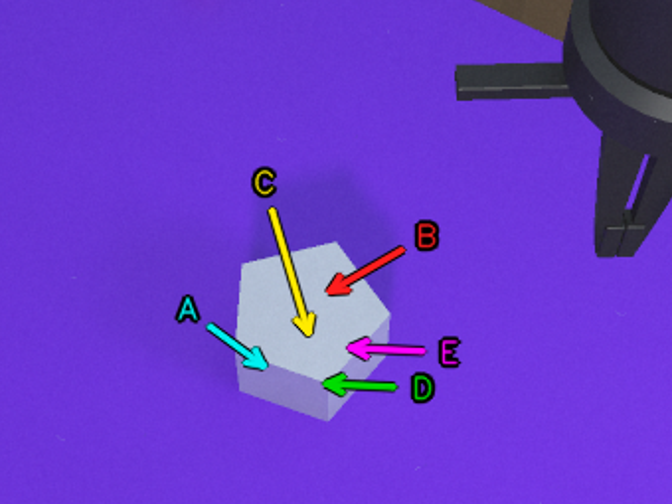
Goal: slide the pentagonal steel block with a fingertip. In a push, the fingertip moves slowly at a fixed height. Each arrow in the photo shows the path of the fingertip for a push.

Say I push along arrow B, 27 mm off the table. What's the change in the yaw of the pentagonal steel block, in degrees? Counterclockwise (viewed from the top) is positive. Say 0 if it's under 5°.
13
